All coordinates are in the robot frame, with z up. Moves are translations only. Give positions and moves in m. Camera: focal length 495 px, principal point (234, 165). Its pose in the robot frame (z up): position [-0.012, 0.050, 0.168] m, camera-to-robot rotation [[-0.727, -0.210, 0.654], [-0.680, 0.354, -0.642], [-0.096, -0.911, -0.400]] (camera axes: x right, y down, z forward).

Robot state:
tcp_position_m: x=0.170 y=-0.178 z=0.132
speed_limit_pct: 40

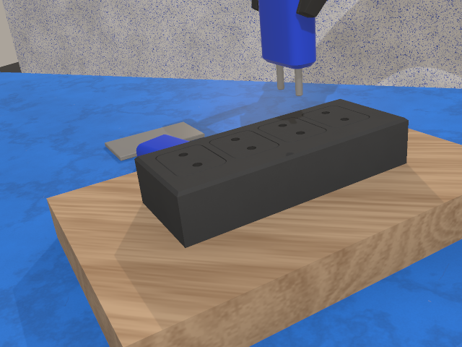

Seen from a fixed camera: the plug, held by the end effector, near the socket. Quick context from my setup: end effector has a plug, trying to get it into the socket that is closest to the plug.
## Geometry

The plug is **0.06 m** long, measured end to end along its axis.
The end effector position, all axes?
x=0.170 y=-0.178 z=0.132
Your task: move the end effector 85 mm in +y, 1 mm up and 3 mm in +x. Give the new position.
x=0.173 y=-0.093 z=0.133
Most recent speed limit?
40%
